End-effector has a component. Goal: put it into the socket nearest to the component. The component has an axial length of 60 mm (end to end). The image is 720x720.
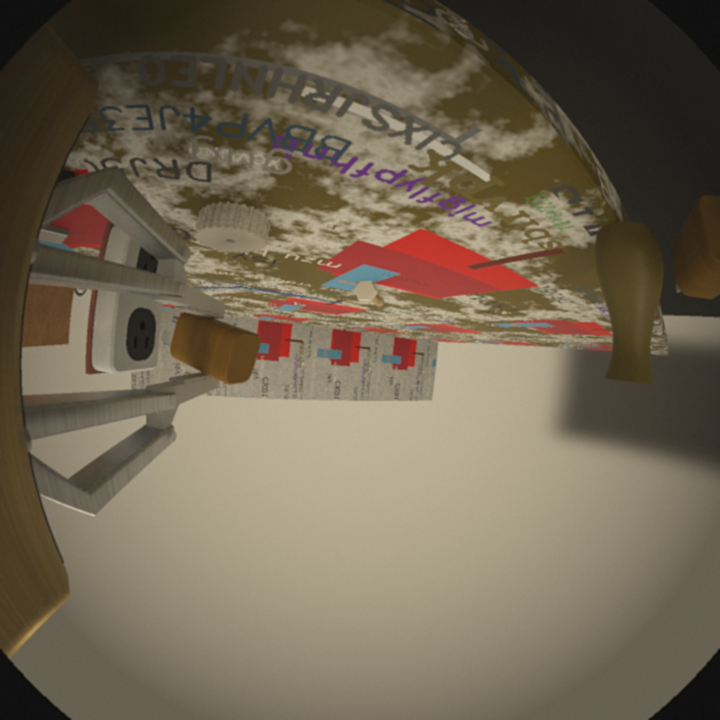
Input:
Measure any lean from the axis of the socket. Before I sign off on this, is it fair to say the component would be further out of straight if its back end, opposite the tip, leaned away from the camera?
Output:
No
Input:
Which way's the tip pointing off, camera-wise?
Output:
Away from the camera.
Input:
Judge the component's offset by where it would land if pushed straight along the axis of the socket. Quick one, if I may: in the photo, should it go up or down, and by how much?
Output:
Down, 5.4 mm
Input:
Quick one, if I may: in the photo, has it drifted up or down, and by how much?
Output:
Up, 5.4 mm
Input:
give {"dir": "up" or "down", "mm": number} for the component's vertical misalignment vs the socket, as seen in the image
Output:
{"dir": "up", "mm": 5.4}
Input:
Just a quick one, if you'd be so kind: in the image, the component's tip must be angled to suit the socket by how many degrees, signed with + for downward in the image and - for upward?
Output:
+13°
